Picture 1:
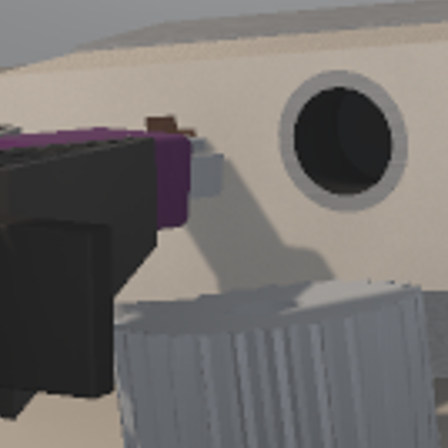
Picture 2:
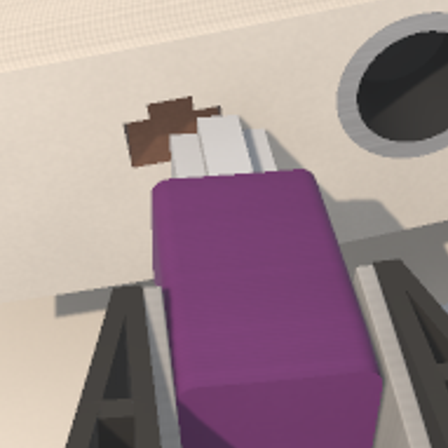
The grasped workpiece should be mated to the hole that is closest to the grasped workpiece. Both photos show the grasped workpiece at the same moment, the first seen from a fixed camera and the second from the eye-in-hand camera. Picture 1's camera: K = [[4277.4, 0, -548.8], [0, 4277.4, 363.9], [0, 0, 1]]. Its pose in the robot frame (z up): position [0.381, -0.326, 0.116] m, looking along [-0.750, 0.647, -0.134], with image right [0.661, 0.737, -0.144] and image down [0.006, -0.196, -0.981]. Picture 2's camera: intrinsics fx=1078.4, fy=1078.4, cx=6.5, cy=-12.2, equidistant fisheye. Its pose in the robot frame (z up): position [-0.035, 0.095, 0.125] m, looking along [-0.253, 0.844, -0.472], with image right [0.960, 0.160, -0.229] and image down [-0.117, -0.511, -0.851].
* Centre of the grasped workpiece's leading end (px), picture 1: [190, 171]
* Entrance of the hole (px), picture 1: [164, 152]
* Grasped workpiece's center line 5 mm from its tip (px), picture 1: [174, 173]
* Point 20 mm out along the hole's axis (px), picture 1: [98, 173]
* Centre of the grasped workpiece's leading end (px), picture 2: [217, 153]
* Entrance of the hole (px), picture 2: [175, 137]
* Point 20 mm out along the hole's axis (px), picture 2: [195, 248]
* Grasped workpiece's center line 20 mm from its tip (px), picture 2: [238, 250]
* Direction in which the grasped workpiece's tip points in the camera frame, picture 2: [0.05, -0.40, 0.92]
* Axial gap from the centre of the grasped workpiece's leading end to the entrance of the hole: 1 mm
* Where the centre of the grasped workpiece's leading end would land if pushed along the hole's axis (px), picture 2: [216, 149]
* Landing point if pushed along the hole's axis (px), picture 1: [193, 170]
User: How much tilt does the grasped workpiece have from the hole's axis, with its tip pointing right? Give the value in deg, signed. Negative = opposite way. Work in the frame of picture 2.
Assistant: 0
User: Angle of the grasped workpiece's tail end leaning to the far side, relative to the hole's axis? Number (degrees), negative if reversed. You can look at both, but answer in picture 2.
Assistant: -6
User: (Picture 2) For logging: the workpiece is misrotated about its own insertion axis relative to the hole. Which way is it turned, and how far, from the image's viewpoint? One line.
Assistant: clockwise 8 degrees
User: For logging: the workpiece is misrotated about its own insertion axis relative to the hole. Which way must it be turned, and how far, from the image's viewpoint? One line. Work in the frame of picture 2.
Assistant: counterclockwise 8 degrees
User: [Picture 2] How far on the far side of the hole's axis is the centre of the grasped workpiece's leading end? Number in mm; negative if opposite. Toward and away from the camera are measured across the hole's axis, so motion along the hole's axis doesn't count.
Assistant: +3
